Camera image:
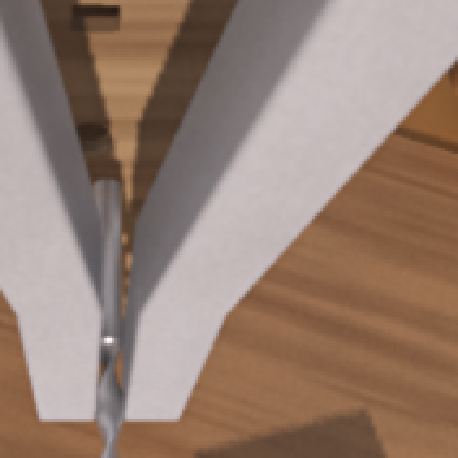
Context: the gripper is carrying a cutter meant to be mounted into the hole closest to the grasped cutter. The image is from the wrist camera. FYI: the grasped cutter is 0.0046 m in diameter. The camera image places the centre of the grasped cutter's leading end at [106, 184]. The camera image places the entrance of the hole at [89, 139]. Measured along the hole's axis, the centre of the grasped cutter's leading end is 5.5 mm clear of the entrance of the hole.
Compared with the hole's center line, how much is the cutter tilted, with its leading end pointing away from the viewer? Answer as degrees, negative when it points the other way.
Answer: -9
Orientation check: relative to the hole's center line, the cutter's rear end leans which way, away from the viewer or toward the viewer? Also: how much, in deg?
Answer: Away, 9 degrees
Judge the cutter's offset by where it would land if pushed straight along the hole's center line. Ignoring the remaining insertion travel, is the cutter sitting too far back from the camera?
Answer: Yes.
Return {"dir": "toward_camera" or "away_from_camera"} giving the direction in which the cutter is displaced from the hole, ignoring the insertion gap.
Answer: {"dir": "away_from_camera"}
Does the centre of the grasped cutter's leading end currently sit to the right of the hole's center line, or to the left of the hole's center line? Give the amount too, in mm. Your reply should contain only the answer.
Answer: Right, 2.4 mm
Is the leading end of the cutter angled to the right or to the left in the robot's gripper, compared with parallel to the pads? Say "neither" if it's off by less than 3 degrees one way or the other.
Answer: neither
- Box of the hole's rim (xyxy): [70, 125, 108, 153]
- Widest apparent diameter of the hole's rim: 38 px
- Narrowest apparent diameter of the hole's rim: 28 px
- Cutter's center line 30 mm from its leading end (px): [109, 376]
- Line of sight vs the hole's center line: 48 degrees
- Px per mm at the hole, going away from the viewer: 5.0
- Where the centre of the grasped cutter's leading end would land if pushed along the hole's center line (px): [105, 154]
